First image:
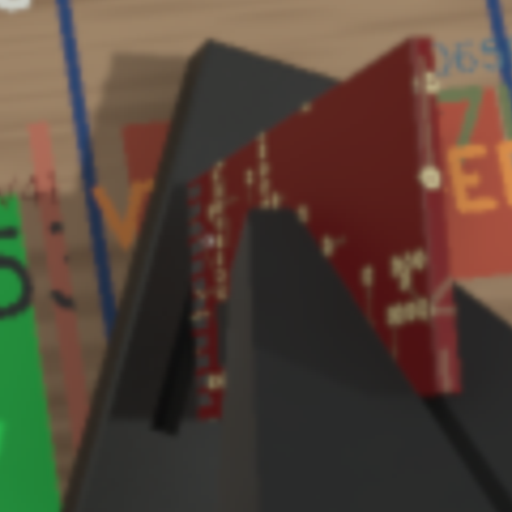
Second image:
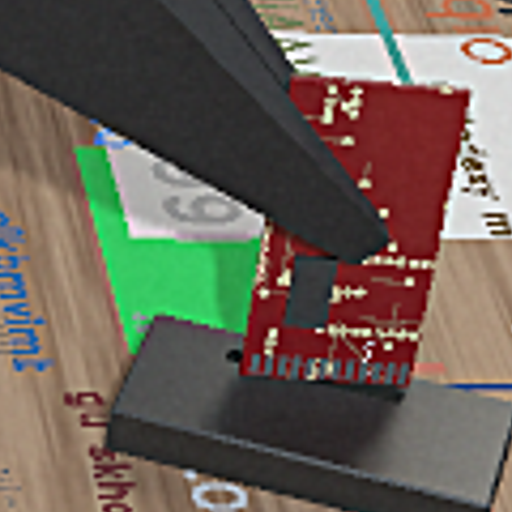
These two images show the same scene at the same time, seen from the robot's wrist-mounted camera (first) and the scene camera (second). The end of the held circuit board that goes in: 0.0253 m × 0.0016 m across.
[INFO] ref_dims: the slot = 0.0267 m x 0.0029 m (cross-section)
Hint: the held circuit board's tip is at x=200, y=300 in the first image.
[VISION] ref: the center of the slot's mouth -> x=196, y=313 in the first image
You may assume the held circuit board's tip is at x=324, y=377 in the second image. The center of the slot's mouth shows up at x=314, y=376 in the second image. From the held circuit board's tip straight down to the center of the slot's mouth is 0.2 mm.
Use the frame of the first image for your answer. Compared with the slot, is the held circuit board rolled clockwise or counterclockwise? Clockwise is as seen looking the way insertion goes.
Counterclockwise
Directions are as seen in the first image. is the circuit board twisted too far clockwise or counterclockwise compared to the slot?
counterclockwise
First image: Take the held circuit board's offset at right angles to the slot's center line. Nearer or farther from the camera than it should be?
farther
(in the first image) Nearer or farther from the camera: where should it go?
nearer
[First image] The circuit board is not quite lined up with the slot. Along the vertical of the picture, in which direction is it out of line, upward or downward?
Upward
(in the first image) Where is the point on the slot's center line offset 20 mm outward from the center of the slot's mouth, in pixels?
x=265, y=288
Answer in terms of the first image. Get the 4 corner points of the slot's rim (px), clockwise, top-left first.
x=215, y=192, x=241, y=200, x=176, y=437, x=150, y=429
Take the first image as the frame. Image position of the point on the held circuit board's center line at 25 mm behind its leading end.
x=291, y=265
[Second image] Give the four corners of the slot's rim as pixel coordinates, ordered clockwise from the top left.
x=229, y=348, x=404, y=393, x=400, y=404, x=225, y=359
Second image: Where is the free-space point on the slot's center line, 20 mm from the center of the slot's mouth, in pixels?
x=336, y=264
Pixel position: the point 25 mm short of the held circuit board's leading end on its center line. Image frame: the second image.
x=351, y=237
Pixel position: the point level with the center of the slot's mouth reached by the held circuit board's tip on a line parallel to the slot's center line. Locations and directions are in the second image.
x=324, y=378
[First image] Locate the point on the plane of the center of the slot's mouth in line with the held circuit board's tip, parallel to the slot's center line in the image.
x=199, y=300
